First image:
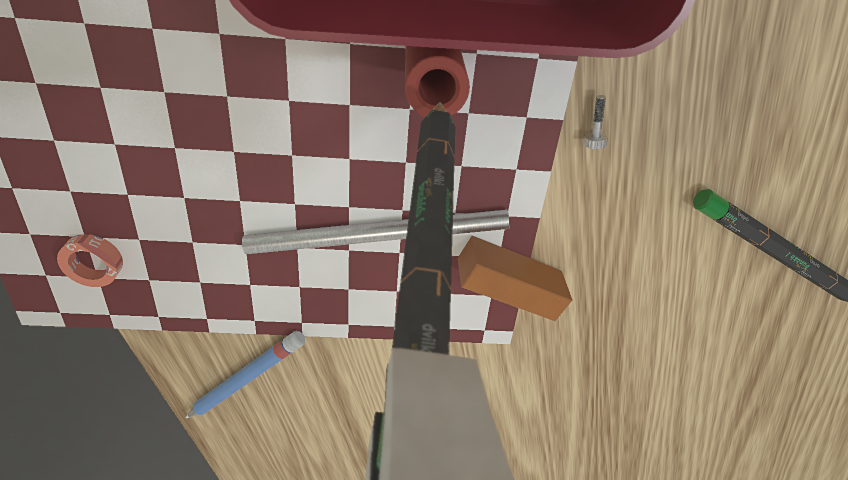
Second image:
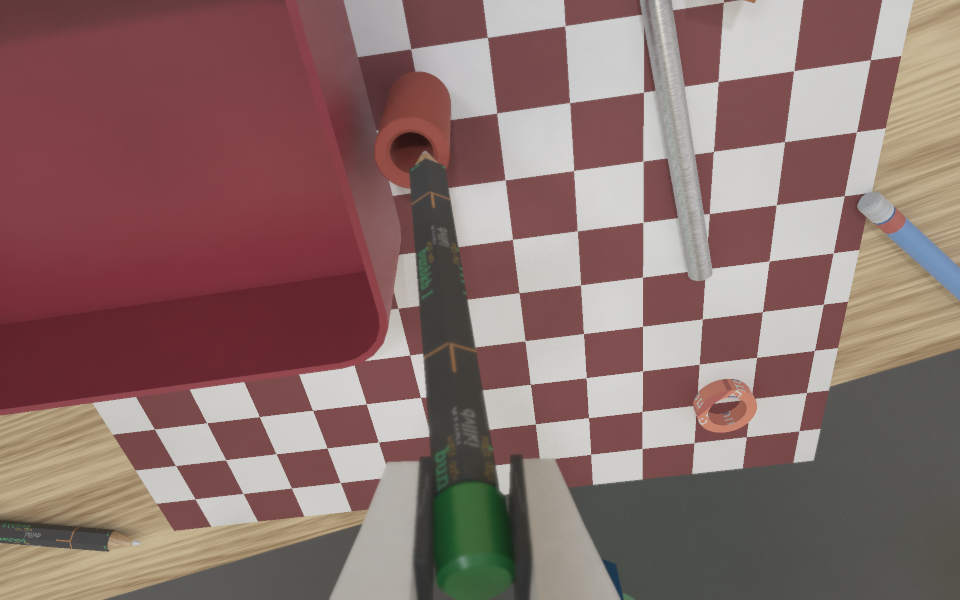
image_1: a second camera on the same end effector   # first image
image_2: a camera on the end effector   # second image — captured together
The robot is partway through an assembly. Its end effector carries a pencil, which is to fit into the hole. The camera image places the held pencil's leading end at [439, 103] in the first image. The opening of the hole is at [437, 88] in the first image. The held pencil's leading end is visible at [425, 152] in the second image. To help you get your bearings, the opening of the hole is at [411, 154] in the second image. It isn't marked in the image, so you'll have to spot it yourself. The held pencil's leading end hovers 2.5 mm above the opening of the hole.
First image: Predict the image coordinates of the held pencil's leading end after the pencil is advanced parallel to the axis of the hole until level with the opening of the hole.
[439, 101]

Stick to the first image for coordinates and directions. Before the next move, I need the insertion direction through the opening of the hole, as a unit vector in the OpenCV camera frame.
[-0.03, -0.57, 0.82]

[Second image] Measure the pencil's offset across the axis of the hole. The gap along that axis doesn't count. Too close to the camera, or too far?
Too close.

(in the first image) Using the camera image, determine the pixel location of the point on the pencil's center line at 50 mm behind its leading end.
[433, 189]

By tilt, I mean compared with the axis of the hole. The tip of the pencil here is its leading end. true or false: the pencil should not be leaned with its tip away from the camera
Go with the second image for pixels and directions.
false

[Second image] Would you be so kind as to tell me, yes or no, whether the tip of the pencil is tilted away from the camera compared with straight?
No

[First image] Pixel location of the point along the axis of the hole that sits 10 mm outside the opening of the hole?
[438, 100]

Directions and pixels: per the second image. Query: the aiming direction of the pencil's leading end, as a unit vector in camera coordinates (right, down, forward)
[-0.12, -0.61, 0.78]

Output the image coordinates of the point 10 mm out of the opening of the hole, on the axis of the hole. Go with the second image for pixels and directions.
[409, 169]

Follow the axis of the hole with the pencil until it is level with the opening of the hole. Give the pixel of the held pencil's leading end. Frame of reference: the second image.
[425, 149]

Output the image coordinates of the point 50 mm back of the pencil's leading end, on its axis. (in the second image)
[437, 252]

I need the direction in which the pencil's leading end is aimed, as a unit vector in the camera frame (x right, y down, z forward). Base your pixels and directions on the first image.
[0.05, -0.63, 0.77]

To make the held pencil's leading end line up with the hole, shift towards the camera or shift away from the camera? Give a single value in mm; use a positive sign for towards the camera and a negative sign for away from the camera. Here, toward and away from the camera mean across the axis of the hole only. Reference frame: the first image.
4.3

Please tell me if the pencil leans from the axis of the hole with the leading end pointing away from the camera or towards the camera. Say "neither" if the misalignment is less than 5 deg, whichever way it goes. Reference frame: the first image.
neither
